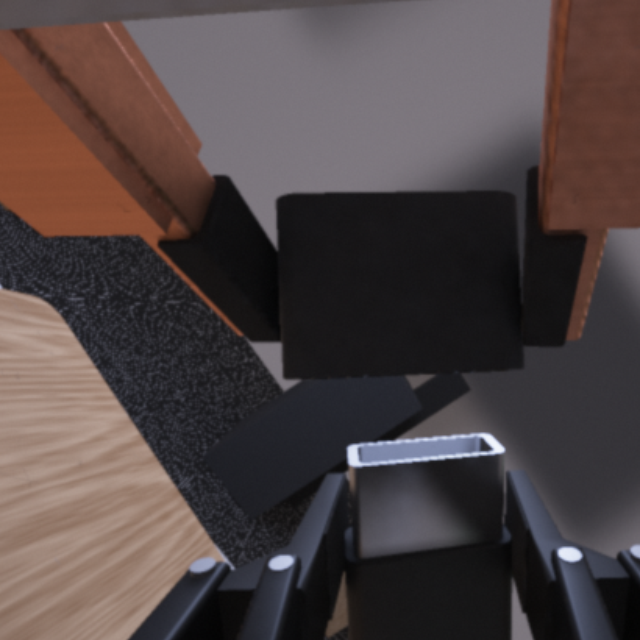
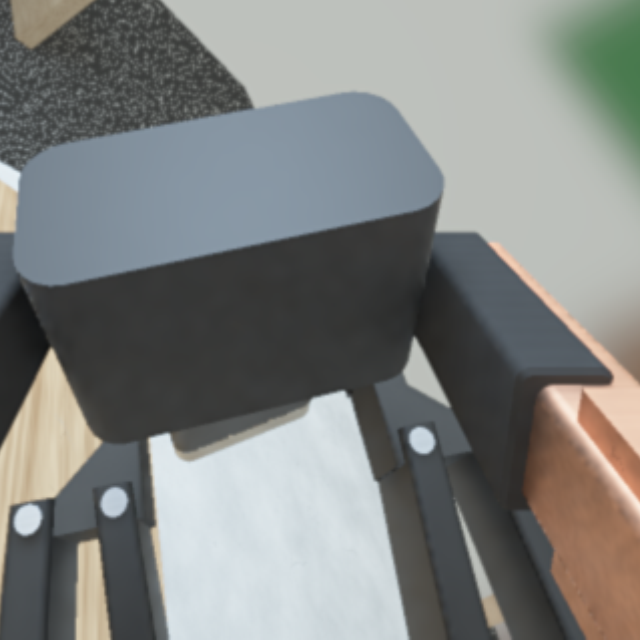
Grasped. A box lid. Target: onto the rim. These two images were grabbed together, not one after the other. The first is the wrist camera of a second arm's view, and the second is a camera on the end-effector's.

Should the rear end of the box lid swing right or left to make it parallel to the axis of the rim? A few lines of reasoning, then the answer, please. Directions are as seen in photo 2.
Leading end at (242, 342)
30 mm back along its center line: (226, 198)
If it were straight, that would be at (242, 238)
The difference has a component of 15.0 px left
At about 8.74 px/mm, that's 15.0 / 8.74 = 1.7 mm
Its rear end leans asin(1.7 / 30) = 3° that way, so its leading end points right
Answer: Right
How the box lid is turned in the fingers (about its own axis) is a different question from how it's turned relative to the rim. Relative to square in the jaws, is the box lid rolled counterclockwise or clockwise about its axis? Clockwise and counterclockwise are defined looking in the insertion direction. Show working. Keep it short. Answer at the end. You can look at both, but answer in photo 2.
Across its leading end, its midline runs from (84, 378) to (390, 308)
Square in the fingers, that would run from (86, 348) to (400, 336)
So it's rolled about 12° counterclockwise
Answer: Counterclockwise
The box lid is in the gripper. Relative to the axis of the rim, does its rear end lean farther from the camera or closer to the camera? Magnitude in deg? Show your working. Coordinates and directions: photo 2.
If it were straight, the box lid would be seen about 22° from end-on
It's seen about 33° from end-on
Its rear end leans 33 - 22 = 11° farther from the camera, so its leading end points closer to the camera
Answer: 11° farther
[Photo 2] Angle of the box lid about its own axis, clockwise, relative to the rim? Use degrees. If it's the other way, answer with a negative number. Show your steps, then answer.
Across its leading end, its midline runs from (84, 378) to (390, 308)
Matched to the rim, that would run from (86, 398) to (381, 292)
So it's rolled about 8° clockwise
Answer: 8
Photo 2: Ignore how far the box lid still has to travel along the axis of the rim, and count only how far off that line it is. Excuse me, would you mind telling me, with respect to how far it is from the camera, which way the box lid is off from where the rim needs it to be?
Too near the camera
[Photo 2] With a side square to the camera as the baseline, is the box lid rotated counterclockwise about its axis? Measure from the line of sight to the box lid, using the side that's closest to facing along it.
Yes
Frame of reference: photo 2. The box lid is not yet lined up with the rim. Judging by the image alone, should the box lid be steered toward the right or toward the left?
Toward the left
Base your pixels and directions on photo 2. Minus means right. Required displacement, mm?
1.3 mm
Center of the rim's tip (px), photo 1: (425, 448)
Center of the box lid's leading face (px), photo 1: (406, 374)
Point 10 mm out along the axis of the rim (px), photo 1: (424, 412)
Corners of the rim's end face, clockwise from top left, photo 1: (347, 445), (488, 433), (506, 451), (349, 466)
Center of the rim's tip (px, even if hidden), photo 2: (233, 264)
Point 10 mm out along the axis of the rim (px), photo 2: (233, 240)
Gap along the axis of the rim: 25.4 mm
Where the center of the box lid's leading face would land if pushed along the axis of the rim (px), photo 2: (241, 396)
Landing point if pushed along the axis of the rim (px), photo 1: (410, 490)
